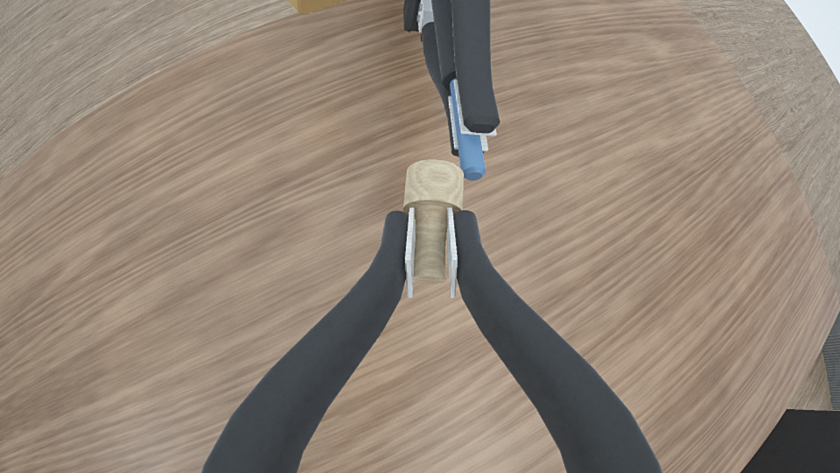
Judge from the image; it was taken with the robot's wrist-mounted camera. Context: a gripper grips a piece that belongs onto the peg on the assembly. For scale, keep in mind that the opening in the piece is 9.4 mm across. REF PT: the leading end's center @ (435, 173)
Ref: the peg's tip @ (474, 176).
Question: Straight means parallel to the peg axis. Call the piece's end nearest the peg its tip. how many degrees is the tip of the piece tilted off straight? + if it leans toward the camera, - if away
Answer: +2°
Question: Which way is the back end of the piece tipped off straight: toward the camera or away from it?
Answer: The back end is tipped away from the camera.
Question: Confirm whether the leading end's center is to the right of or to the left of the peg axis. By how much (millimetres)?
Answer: 12.9 mm left
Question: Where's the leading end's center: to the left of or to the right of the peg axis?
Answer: Left
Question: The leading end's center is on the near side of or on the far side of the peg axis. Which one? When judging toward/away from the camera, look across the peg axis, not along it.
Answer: Near side
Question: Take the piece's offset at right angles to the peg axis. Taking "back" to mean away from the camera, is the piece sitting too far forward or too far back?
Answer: too far forward
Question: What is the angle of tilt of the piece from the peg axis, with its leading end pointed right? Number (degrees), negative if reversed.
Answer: 8
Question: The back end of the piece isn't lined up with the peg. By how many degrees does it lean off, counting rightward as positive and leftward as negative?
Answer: -8°
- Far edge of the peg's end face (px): (474, 180)
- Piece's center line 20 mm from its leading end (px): (431, 230)
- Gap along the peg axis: 2.4 mm
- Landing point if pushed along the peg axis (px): (434, 166)
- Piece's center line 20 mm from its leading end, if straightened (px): (439, 229)
